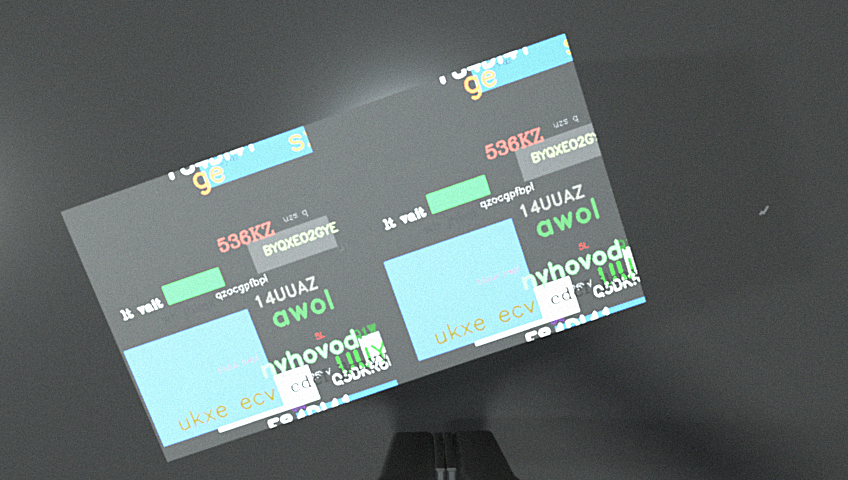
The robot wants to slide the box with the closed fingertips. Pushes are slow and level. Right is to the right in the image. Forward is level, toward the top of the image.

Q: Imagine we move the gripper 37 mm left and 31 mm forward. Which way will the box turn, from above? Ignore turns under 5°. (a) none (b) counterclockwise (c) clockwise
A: c

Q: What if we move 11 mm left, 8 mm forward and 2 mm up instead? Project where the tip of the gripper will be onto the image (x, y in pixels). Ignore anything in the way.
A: (391, 422)

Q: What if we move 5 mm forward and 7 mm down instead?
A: (441, 417)

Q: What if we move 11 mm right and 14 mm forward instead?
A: (490, 396)

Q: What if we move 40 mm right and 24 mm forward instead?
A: (626, 349)

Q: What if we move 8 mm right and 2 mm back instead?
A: (476, 460)

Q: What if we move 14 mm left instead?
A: (378, 452)
